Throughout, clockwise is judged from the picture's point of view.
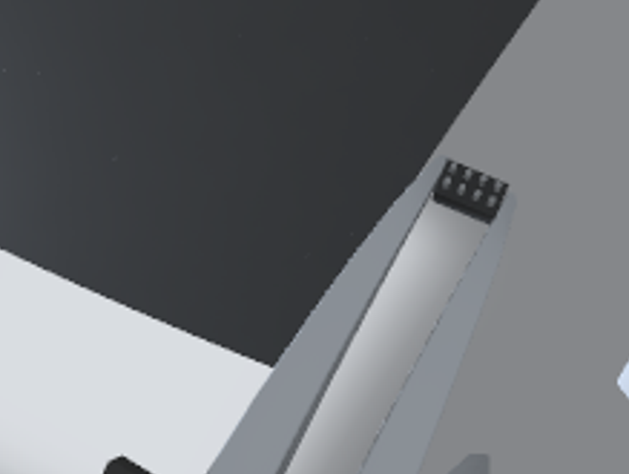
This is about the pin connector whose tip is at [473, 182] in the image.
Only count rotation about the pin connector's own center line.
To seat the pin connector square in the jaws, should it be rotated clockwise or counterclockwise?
clockwise
